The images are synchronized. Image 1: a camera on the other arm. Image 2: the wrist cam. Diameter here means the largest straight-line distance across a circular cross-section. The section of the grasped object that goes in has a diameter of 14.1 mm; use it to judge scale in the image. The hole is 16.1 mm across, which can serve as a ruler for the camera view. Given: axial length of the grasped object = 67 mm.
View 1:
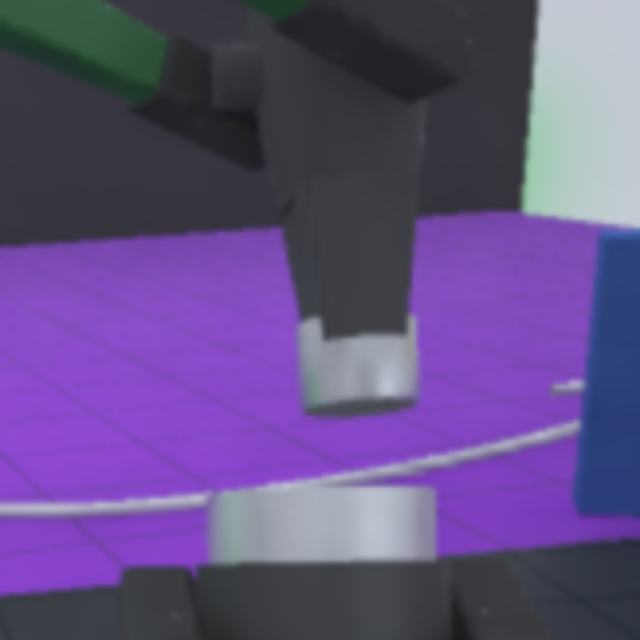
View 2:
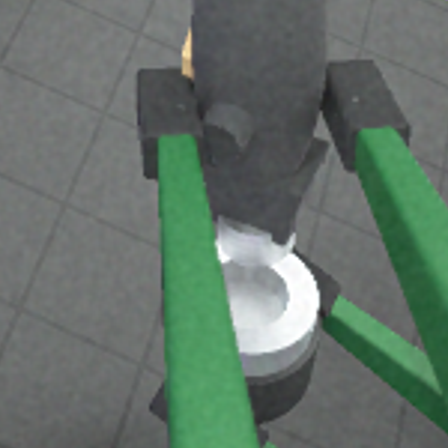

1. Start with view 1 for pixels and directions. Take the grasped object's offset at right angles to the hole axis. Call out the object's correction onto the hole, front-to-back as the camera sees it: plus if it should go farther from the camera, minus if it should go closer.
-2.1 mm
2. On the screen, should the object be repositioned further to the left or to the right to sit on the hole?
It should be repositioned further to the left.
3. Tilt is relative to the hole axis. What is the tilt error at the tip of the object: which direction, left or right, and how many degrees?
Right, 3°
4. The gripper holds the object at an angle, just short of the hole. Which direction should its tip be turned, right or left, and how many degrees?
Left, 3 degrees
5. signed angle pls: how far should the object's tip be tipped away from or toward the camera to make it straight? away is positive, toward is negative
+3°
